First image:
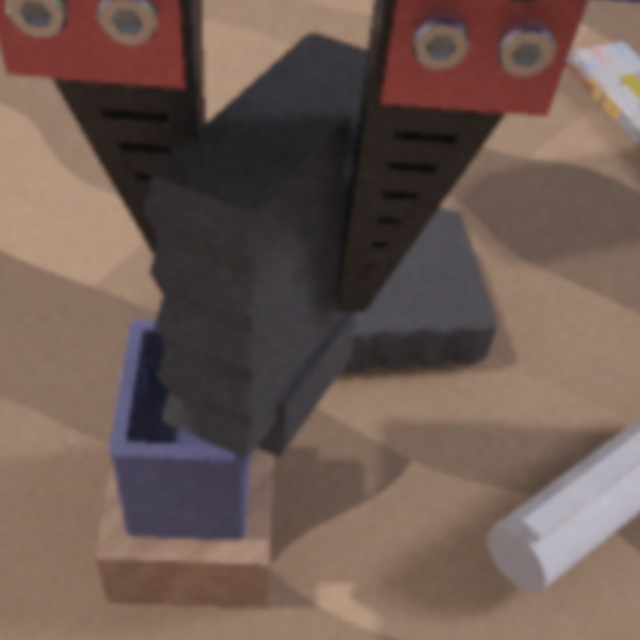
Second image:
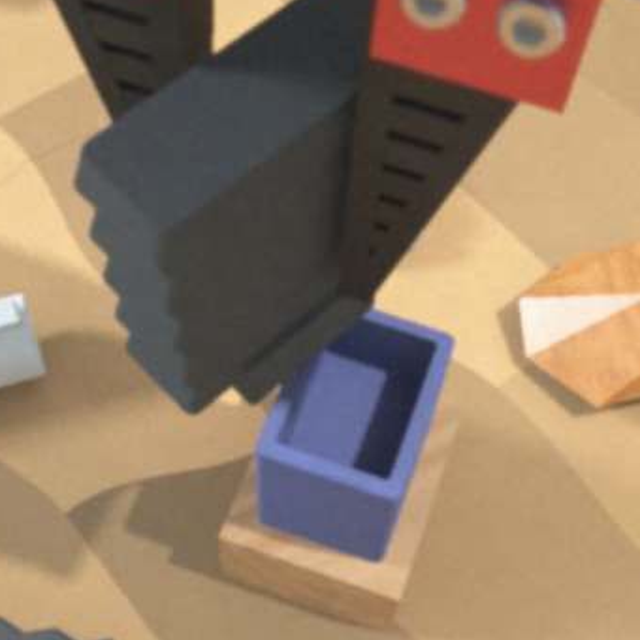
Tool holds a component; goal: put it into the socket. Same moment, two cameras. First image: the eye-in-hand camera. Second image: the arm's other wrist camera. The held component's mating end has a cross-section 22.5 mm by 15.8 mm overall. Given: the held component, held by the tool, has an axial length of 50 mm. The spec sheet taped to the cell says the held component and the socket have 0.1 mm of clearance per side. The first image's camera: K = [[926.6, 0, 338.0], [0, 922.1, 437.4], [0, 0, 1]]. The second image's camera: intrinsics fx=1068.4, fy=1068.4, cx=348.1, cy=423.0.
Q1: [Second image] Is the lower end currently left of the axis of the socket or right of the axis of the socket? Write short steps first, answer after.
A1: Lower end at (276, 331), socket at (359, 390)
Gap along the axis ≈ 1.7 mm
Pushed straight in, it lands at (276, 338)
Its miss has a component of 87.0 px left
Scale that way ≈ 7.27 px/mm
Offset = 87.0 / 7.27 = 12.0 mm
Answer: left
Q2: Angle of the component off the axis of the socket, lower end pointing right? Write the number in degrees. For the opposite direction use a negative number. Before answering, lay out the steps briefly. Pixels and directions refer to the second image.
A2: Lower end at (276, 331)
30 mm back along its center line: (272, 205)
If it were straight, that would be at (278, 191)
The difference has a component of 4.2 px left
At about 8.94 px/mm, that's 4.2 / 8.94 = 0.5 mm
Its top leans asin(0.5 / 30) = 1° that way, so its lower end points right
Answer: 1
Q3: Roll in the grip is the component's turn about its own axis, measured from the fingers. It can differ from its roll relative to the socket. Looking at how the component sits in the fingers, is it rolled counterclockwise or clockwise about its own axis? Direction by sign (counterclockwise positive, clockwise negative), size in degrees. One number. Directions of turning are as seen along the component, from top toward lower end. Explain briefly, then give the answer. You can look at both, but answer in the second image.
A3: Across its lower end, its midline runs from (226, 371) to (323, 293)
Square in the fingers, that would run from (252, 387) to (298, 278)
So it's rolled about 27° clockwise
Answer: -27
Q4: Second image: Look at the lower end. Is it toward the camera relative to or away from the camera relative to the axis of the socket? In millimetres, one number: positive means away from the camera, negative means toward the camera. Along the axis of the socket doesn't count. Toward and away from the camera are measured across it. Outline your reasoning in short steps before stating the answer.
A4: The second image: lower end at (276, 331), socket at (359, 390)
The first image: lower end at (271, 402), socket at (185, 385)
Let g be the gap along the axis, d the offset away from the second image's camera, and s the offset to the right in the second image
s ≈ -12.0 mm
In the second image it looks 6.2 mm out along the axis: 0.48 g + 0.87 d + 0.07 s = 6.2
In the first image it looks -3.3 mm out along the axis: 0.62 g - 0.78 d - 0.1 s = -3.3
Solving: g = 1.7 mm, d = 7.1 mm
Answer: 7.1
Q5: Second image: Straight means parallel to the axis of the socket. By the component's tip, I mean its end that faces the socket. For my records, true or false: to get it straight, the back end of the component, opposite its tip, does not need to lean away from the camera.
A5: False
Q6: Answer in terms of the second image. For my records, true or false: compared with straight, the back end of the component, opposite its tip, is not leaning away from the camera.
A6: True
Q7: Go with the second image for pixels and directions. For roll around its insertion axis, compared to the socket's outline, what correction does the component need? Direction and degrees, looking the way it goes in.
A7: Counterclockwise 27°
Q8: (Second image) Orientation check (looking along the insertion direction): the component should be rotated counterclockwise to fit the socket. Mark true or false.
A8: True
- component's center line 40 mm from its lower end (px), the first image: (282, 185)
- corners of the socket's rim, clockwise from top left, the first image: (142, 328), (241, 334), (232, 447), (124, 442)
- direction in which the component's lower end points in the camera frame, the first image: [-0.09, 0.63, 0.77]
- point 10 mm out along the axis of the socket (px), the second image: (365, 353)
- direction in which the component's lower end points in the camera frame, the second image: [-0.05, 0.39, 0.92]
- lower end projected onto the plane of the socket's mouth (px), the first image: (271, 408)
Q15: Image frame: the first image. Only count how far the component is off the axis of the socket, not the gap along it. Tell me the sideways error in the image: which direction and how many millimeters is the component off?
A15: Right, 13.2 mm
